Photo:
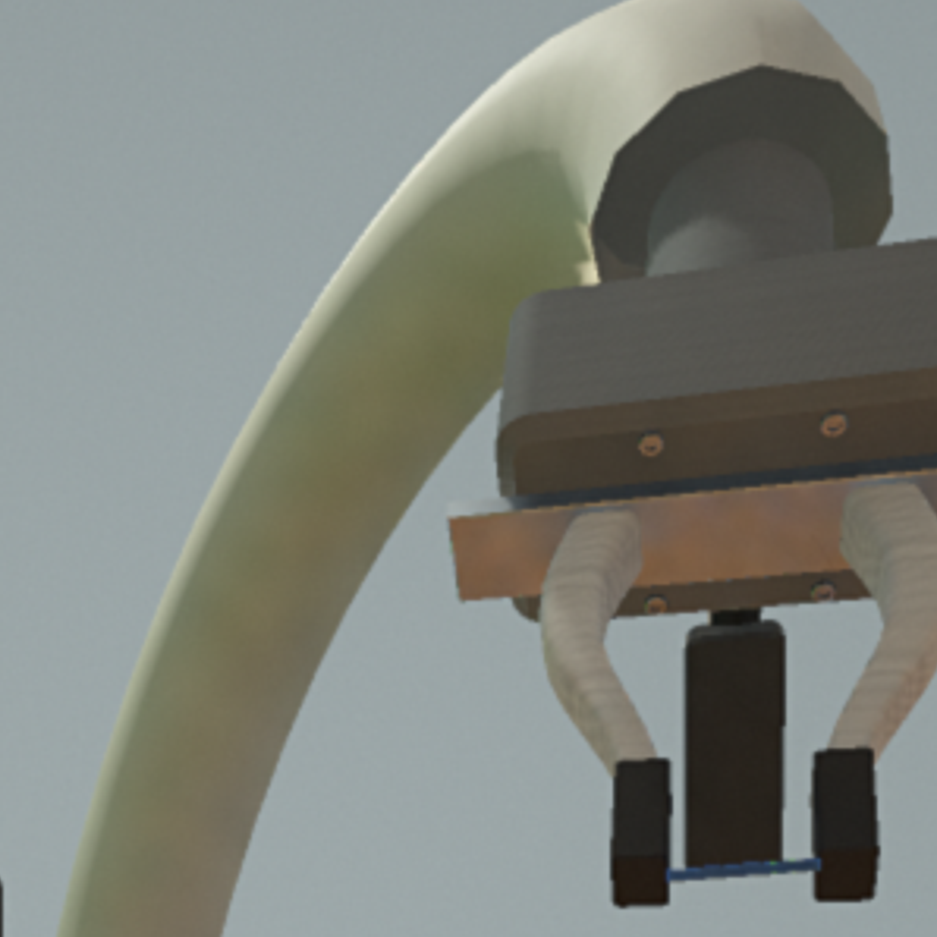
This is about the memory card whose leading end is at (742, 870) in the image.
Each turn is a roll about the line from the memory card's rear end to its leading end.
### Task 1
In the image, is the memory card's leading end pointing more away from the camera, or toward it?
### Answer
Toward

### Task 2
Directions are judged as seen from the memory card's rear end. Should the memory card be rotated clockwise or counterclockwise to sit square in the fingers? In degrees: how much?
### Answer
Counterclockwise, 3°

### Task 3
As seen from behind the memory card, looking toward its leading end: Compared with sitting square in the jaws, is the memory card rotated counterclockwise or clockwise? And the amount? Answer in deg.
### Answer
Clockwise, 3°

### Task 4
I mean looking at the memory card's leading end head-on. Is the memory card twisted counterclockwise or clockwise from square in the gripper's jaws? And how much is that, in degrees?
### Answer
Counterclockwise, 3°
